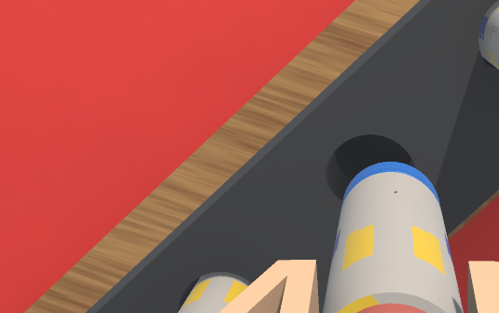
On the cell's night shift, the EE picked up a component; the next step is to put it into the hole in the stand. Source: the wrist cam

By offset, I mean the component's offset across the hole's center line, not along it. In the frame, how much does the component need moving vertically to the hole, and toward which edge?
2 mm, toward the bottom edge

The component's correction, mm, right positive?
-4 mm

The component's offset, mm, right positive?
4 mm
